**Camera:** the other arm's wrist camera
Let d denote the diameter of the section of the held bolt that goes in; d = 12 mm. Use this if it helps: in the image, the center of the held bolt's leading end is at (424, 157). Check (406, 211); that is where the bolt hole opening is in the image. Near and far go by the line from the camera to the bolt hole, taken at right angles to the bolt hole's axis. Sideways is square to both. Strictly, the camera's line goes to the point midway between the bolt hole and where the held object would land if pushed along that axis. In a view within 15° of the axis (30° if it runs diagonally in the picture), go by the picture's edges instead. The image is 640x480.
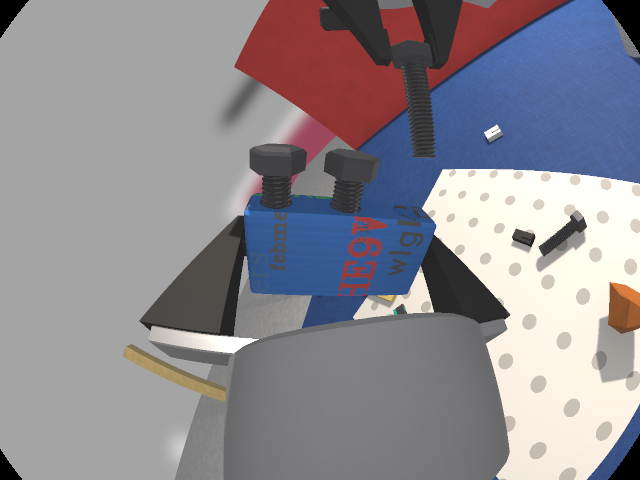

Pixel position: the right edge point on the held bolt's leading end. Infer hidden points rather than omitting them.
(436, 157)
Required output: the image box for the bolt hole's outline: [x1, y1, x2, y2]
[392, 205, 419, 218]
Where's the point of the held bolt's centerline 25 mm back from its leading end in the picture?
(419, 104)
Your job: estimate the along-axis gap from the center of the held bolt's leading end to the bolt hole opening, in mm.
24.6
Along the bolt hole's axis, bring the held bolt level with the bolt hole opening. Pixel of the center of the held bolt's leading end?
(410, 205)
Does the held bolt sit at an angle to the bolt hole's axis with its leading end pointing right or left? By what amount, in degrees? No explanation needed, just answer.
16.7° right
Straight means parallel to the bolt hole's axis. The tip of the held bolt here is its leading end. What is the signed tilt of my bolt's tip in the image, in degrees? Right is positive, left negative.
16.7°
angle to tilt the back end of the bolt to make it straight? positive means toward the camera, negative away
+9.4°
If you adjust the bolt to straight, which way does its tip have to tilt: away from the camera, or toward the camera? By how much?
Away from the camera, 9.4 degrees
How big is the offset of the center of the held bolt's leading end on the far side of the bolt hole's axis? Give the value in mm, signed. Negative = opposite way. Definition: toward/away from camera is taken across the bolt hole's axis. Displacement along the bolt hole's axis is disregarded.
+9.7
